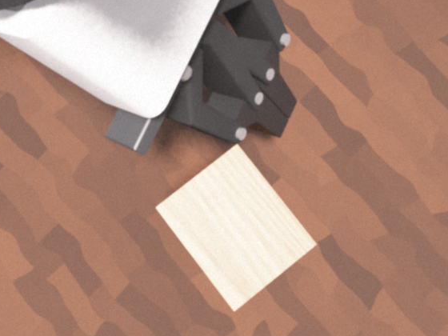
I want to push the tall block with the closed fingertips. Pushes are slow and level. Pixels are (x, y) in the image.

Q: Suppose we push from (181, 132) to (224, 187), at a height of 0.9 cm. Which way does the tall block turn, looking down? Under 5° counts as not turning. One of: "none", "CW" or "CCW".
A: CW
